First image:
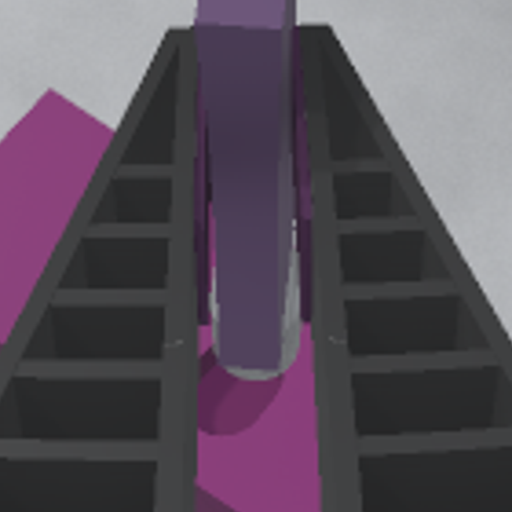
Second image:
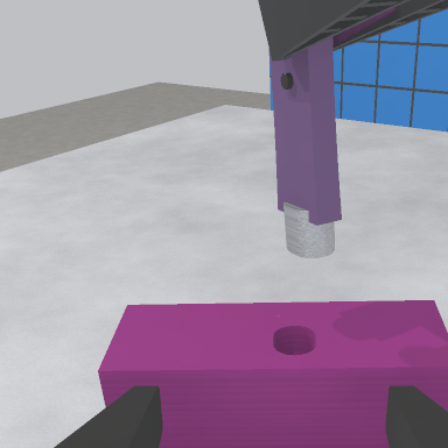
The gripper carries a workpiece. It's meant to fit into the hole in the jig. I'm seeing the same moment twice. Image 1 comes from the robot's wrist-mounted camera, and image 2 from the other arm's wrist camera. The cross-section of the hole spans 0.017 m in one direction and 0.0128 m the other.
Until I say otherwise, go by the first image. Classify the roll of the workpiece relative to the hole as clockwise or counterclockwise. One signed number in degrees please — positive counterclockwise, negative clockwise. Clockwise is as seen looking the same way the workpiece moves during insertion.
29.8
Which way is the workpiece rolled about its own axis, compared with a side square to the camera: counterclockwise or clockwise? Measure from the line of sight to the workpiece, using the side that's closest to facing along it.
clockwise
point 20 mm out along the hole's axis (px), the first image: (227, 338)
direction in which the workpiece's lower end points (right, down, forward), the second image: [0.08, 0.87, 0.48]
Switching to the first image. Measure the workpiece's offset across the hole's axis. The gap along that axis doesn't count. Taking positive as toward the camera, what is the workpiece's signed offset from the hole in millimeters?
+2.3 mm
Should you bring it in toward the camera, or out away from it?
Out away from it
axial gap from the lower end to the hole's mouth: 28.2 mm
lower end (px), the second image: (310, 250)
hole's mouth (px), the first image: (231, 384)
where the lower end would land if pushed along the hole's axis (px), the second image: (310, 338)
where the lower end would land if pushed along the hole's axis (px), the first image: (260, 397)
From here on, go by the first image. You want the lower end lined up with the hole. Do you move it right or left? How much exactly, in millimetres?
left, 4.1 mm
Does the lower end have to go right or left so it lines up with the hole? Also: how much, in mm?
left, 4.1 mm
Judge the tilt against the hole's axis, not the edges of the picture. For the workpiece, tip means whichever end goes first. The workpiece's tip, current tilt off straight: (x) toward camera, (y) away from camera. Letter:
x
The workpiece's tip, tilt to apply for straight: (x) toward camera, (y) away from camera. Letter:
y
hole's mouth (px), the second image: (294, 339)
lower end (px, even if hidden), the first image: (258, 330)
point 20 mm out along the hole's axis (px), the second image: (294, 278)
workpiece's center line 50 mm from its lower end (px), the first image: (254, 115)
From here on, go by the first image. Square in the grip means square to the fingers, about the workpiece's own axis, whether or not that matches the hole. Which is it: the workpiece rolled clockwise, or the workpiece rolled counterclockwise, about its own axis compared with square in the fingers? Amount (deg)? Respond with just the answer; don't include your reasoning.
clockwise, 7.3°
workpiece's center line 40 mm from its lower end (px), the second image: (302, 92)
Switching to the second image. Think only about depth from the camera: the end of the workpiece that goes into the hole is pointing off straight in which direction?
Toward the camera
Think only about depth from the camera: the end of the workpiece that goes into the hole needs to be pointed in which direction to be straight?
Away from the camera
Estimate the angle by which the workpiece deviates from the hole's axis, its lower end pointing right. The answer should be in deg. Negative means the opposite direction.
3.2
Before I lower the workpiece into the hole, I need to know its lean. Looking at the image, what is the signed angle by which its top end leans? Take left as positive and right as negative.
3.2°
